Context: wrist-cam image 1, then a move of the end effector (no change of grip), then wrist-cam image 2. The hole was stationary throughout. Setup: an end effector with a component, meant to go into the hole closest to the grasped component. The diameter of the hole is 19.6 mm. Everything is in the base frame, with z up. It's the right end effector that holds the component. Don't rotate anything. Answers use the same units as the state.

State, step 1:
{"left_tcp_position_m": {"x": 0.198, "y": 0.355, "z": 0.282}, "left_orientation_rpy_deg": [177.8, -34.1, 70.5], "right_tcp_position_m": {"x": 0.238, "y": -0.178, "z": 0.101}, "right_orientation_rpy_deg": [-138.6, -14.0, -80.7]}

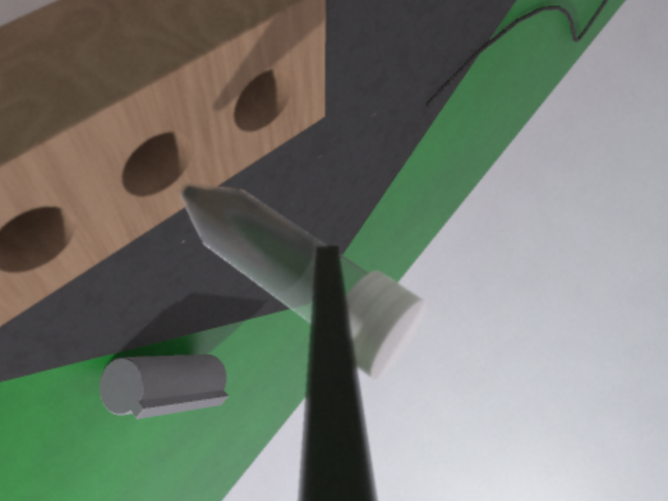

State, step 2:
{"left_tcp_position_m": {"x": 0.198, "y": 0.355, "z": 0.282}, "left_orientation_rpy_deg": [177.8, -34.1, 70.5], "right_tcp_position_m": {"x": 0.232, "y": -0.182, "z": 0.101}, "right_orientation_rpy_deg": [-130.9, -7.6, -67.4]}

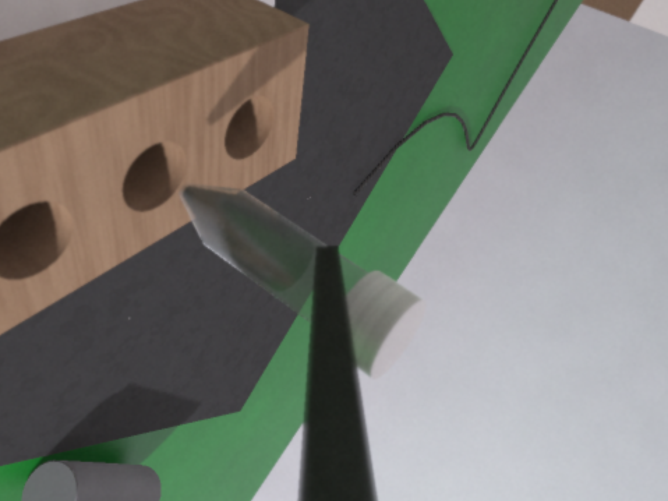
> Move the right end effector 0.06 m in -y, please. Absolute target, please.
{"x": 0.232, "y": -0.242, "z": 0.101}

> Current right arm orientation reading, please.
[-130.9, -7.6, -67.4]

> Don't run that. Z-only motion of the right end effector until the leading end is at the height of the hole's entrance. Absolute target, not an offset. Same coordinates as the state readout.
{"x": 0.232, "y": -0.182, "z": 0.092}
